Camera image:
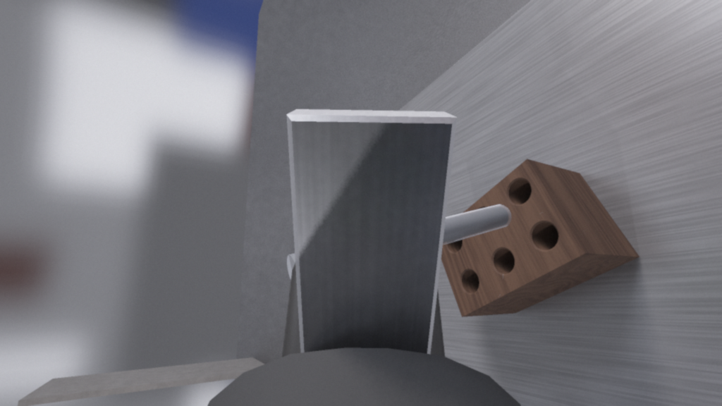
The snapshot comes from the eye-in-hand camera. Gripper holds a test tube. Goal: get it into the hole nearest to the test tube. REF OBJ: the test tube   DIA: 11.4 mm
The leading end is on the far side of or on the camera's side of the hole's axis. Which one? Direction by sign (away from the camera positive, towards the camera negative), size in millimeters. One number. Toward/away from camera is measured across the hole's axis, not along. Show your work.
Leading end at [502, 215], hole at [543, 236]
Gap along the axis ≈ 31.0 mm
Pushed straight in, it lands at [541, 220]
Its miss has a component of 4.4 px away from the camera
Scale that way ≈ 1.78 px/mm
Offset = 4.4 / 1.78 = 2.5 mm
=> 2.5
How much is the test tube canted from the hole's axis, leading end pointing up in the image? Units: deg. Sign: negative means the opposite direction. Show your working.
Leading end at [502, 215]
30 mm back along its center line: [457, 227]
If it were straight, that would be at [457, 209]
The difference has a component of 17.8 px down in the image
At about 2.21 px/mm, that's 17.8 / 2.21 = 8.1 mm
Its back end leans asin(8.1 / 30) = 16° that way, so its leading end points up in the image
=> 16
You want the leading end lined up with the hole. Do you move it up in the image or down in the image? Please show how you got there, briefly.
Leading end at [502, 215], hole at [543, 236]
Gap along the axis ≈ 31.0 mm
Pushed straight in, it lands at [541, 220]
Its miss has a component of 14.8 px up in the image
Scale that way ≈ 1.87 px/mm
Offset = 14.8 / 1.87 = 7.9 mm
=> Down
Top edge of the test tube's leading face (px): [501, 205]
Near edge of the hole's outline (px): [557, 238]
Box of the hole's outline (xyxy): [531, 222, 557, 250]
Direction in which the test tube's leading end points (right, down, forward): [0.87, -0.16, 0.47]
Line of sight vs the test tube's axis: 40°
